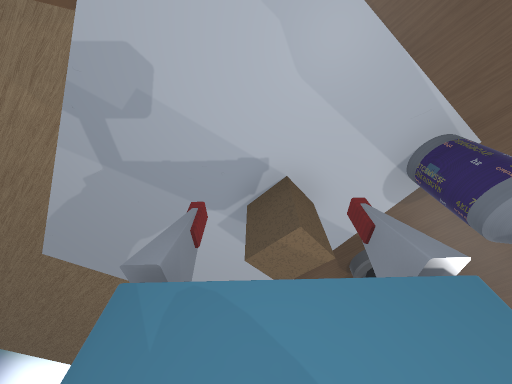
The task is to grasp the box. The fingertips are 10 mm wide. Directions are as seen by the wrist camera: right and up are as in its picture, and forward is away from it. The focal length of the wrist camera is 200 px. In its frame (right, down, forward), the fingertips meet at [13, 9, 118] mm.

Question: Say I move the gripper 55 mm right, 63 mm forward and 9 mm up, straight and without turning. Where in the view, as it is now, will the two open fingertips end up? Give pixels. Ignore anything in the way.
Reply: [283, 193] and [376, 191]

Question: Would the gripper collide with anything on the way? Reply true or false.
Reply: false

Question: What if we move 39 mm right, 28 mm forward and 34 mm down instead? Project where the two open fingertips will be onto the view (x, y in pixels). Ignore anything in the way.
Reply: [268, 253] and [384, 250]

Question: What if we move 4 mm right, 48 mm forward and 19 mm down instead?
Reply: [225, 227] and [326, 224]

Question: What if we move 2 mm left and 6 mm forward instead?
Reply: [205, 208] and [340, 205]

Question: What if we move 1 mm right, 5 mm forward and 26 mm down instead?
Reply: [209, 251] and [345, 248]
